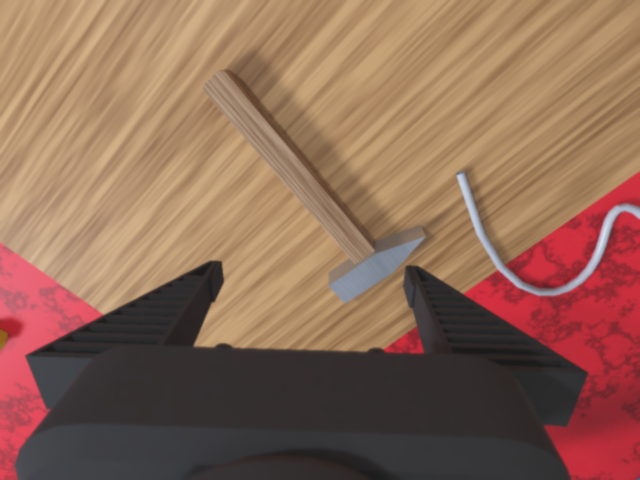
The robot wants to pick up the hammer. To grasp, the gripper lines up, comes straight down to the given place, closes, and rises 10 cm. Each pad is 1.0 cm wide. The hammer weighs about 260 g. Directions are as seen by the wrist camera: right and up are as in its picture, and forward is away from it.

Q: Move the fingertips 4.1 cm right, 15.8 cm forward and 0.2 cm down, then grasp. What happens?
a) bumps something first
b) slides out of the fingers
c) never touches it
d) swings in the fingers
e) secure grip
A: e

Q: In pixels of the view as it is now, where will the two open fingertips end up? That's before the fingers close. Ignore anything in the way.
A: (324, 257) and (413, 259)
